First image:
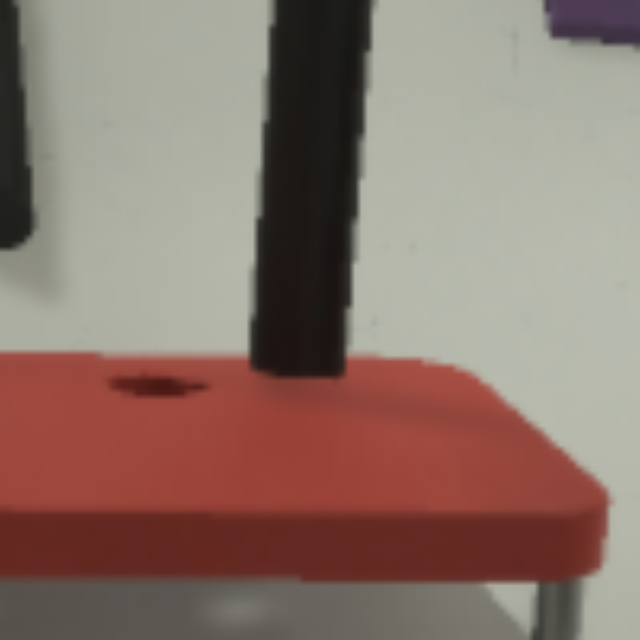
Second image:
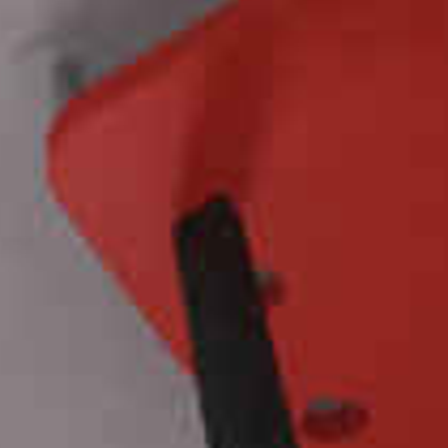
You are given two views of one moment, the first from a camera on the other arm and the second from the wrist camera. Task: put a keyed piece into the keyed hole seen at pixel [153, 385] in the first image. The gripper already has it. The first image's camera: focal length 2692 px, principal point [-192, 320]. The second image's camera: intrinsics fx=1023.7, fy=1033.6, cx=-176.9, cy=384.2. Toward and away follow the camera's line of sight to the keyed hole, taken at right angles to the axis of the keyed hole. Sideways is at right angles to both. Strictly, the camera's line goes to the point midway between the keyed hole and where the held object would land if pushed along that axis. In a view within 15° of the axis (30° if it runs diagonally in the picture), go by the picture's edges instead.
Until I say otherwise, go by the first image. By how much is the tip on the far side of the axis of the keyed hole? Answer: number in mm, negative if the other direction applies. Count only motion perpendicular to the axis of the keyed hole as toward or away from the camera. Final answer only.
3

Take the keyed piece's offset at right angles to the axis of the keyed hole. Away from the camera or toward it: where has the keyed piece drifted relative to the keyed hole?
Away from it

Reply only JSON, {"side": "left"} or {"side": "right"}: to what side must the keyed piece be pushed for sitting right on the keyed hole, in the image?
{"side": "left"}

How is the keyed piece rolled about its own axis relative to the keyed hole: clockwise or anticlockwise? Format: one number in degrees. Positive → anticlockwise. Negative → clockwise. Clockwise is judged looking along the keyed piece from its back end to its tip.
-40

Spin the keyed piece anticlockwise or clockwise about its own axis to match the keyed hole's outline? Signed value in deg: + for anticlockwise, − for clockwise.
40

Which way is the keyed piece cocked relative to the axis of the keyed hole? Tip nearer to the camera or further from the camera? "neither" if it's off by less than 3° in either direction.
neither

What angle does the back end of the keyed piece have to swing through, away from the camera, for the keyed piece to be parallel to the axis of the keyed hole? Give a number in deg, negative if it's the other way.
0
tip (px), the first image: [290, 367]
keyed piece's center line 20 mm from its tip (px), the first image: [301, 205]
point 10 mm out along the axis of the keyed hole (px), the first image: [157, 304]
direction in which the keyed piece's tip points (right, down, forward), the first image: [-0.03, 0.97, 0.24]
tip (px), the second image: [207, 233]
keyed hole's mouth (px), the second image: [248, 295]
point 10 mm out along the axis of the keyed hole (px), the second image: [258, 338]
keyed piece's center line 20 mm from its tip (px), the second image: [226, 322]
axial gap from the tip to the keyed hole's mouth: 3 mm
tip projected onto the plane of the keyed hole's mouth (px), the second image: [205, 222]
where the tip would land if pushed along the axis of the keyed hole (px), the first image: [288, 388]

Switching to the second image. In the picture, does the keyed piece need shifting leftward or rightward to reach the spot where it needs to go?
It needs shifting rightward.

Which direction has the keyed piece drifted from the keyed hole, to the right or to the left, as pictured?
It has drifted to the left.
